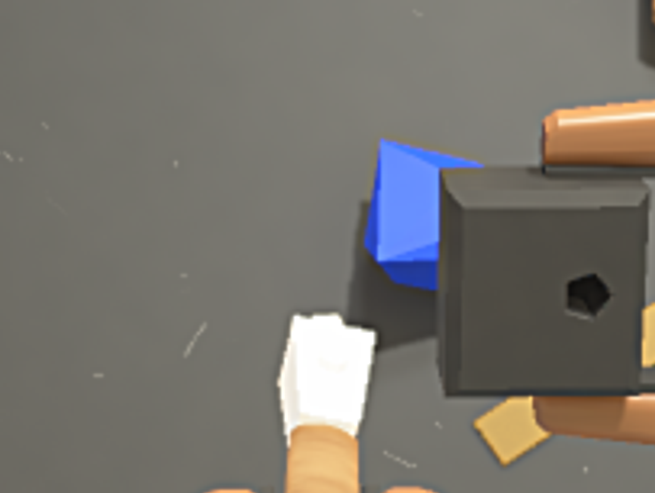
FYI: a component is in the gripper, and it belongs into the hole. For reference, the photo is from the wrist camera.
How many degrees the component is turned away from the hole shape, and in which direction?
13° clockwise
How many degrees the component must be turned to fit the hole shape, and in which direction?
13° counterclockwise
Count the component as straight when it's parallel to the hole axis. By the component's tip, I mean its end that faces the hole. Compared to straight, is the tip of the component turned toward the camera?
Yes
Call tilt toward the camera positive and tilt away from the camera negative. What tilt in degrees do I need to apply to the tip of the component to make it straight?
-4°
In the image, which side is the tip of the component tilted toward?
Right
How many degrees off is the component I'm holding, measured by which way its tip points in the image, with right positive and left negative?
2°
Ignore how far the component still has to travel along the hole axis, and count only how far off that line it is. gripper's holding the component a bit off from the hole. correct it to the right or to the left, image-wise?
to the right
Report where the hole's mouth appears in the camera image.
[587, 296]
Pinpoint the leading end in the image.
[326, 332]
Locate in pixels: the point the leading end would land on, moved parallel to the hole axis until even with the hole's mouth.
[326, 331]
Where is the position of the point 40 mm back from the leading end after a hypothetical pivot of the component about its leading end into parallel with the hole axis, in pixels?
[330, 453]
